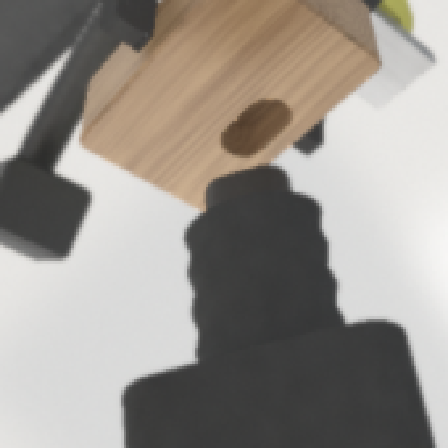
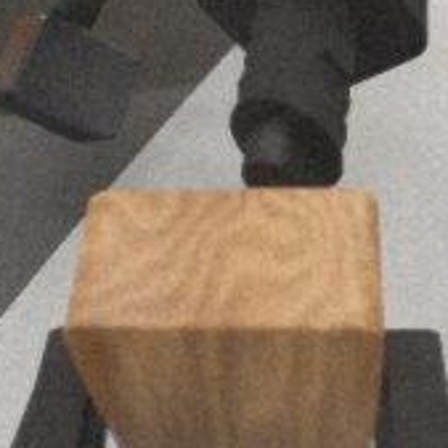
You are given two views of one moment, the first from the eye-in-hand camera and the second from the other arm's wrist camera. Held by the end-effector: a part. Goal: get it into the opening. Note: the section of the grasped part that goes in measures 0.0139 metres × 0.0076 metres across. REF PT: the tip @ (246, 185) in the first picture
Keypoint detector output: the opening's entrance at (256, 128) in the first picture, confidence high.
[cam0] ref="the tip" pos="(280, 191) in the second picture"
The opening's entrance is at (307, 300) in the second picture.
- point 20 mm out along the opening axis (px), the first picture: (260, 204)
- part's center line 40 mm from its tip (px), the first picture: (280, 400)
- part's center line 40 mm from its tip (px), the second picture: (309, 18)
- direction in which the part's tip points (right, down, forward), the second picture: [-0.09, 0.79, -0.60]
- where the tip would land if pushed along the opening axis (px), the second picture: (275, 306)
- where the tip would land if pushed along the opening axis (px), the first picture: (243, 112)
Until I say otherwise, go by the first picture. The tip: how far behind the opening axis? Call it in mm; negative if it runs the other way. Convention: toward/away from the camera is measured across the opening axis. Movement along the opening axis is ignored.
-4
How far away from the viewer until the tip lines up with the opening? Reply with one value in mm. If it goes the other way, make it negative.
4
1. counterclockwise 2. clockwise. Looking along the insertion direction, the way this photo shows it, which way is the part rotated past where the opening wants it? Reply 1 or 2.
2
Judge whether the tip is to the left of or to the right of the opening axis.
left
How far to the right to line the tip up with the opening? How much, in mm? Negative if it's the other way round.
2
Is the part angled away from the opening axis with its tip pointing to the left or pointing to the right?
left
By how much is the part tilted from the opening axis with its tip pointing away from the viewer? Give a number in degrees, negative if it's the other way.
-3
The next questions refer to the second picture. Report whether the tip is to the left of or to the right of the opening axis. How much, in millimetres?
left, 4 mm
